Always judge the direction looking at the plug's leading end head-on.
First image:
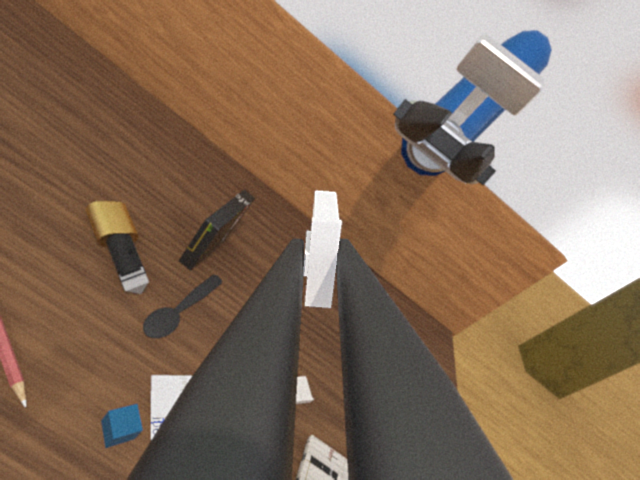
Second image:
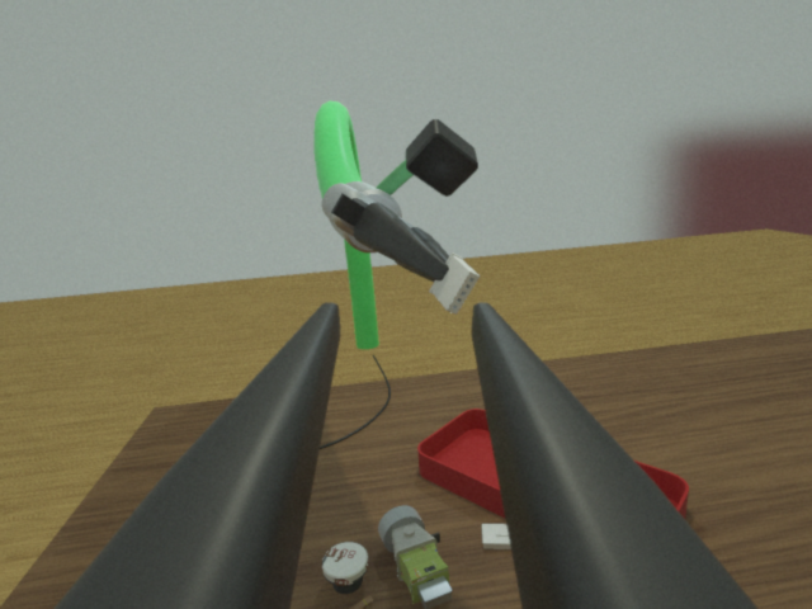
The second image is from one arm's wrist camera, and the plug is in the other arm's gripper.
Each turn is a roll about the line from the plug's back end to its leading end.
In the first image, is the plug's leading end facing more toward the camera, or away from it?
Away
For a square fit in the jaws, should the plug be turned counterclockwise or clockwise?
Clockwise
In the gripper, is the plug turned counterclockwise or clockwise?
Counterclockwise
